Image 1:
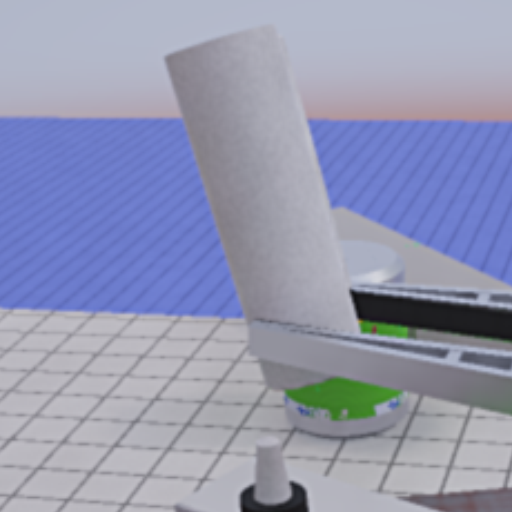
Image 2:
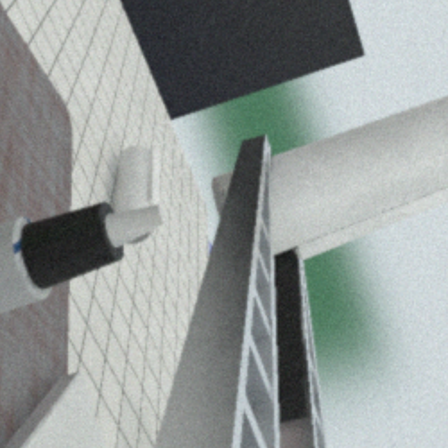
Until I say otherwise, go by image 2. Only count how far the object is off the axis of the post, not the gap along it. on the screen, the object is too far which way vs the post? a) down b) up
a
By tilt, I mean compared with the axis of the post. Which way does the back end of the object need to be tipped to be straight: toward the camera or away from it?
The back end needs to be tipped toward the camera.
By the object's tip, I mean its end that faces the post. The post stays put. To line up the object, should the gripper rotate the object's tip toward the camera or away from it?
Rotate the tip 17° away from the camera.
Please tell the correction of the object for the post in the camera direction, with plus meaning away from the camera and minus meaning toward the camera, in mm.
+7.1 mm
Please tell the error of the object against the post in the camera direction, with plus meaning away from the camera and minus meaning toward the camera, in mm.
-7.1 mm
